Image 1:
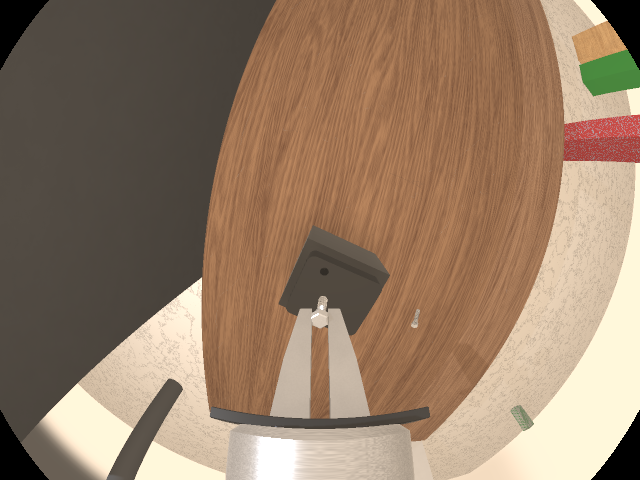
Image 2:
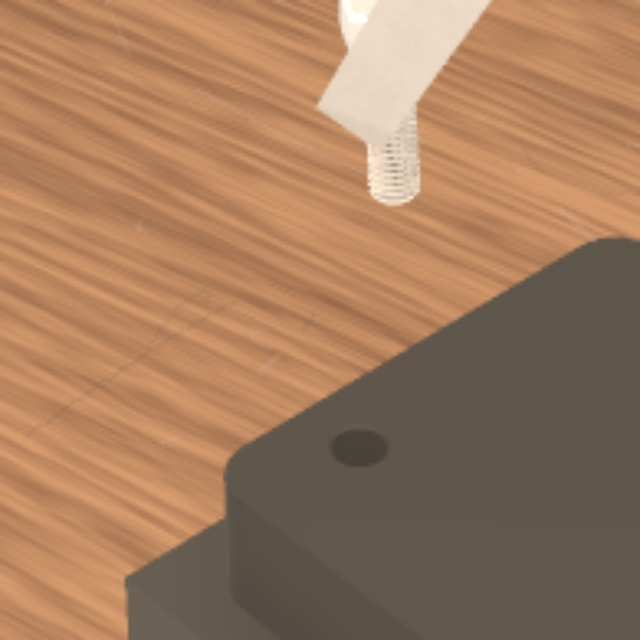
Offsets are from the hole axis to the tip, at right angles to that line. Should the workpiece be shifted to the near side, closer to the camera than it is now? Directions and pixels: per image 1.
Yes
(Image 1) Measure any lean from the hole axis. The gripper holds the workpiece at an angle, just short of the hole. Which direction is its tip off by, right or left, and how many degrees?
Right, 3 degrees
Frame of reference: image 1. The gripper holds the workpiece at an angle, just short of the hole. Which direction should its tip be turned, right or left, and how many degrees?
Left, 3 degrees
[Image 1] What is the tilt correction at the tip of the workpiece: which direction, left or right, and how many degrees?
Left, 3°
